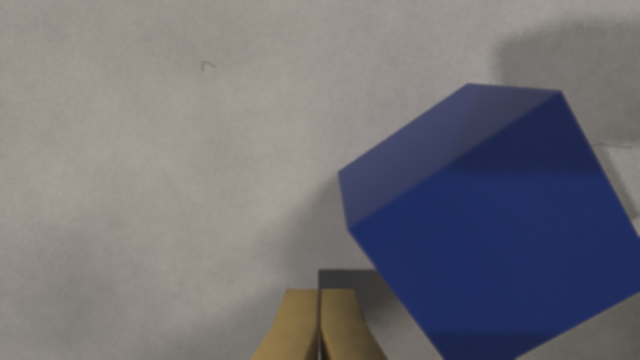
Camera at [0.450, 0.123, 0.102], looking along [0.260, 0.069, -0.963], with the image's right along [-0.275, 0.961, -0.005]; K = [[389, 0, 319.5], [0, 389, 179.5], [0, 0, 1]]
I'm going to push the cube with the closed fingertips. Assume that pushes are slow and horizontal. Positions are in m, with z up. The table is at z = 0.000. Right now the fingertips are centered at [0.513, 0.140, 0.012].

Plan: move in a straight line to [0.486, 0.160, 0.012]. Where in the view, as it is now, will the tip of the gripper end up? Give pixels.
[426, 255]

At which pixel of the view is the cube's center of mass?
[465, 214]

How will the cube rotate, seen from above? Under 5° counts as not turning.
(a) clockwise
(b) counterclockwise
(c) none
b
